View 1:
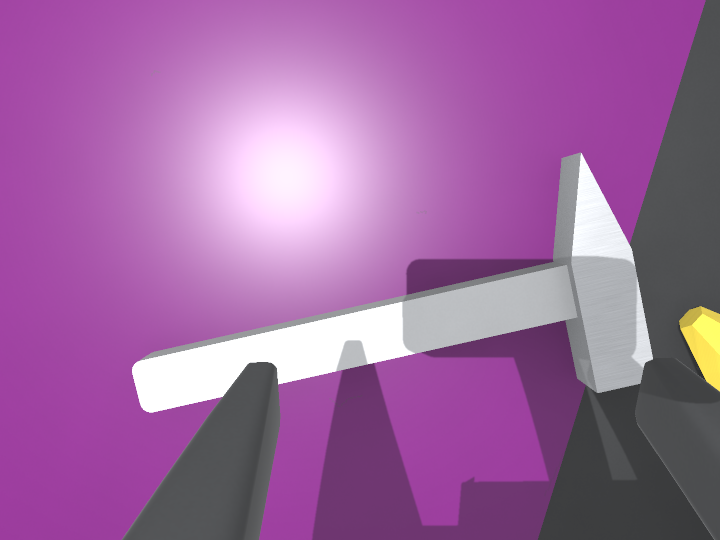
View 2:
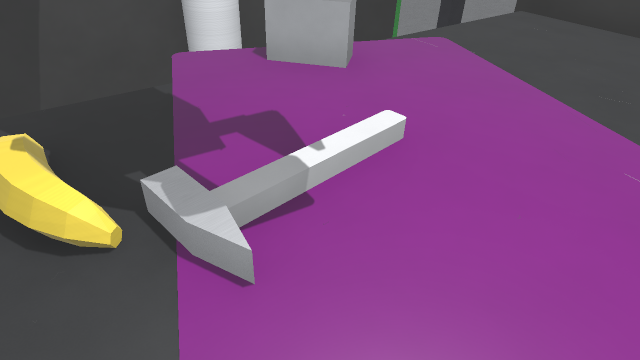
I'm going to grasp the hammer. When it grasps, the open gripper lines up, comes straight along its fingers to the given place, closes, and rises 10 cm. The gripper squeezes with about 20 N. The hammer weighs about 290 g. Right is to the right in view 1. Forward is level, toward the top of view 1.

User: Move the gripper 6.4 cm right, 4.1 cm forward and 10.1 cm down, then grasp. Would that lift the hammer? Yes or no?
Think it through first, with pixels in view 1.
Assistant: Open fingertips: (497, 198) and (702, 196)
Their height above the table: 2.7 cm
Way in: clear.
Between the pads: nothing. They close 0.2 cm short of it.
Answer: No

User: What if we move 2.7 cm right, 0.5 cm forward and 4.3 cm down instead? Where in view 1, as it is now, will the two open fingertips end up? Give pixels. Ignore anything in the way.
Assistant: (401, 331) and (673, 328)

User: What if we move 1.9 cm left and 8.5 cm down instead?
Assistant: (250, 323) and (468, 321)

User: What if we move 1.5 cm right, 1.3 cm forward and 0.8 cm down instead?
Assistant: (354, 319) and (697, 316)

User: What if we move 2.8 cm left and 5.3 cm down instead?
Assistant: (199, 342) and (455, 339)

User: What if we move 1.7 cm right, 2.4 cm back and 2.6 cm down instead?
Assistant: (361, 461) and (658, 458)

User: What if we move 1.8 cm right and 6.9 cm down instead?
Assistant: (365, 332) and (600, 330)
